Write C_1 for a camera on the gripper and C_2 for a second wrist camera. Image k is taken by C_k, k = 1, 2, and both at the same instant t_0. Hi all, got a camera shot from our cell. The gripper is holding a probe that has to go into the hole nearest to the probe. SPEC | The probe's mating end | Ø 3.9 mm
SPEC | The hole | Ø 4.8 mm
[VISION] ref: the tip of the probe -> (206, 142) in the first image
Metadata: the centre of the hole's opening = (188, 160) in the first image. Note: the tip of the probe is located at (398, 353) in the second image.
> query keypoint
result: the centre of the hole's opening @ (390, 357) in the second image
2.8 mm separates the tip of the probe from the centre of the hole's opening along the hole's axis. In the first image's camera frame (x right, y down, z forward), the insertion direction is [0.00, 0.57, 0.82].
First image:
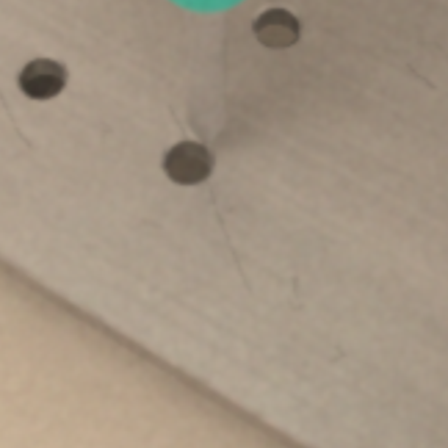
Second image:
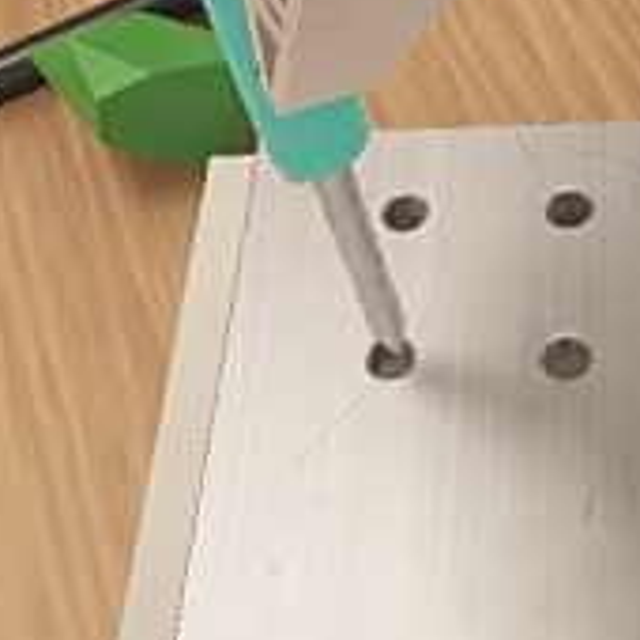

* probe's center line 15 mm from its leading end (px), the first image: (206, 77)
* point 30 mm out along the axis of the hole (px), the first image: (186, 22)
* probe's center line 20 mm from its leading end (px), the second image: (357, 244)
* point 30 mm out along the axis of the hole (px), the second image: (329, 189)
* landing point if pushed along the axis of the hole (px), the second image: (403, 367)
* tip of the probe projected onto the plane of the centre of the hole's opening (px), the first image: (206, 154)

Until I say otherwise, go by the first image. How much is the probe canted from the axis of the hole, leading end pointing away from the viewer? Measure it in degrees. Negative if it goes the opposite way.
0

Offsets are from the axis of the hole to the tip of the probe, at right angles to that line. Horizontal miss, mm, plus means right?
2 mm

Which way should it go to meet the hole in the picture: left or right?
Left

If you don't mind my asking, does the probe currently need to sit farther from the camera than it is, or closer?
closer

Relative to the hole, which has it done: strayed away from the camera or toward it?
away

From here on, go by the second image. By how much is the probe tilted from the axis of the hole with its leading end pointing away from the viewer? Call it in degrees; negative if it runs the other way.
0
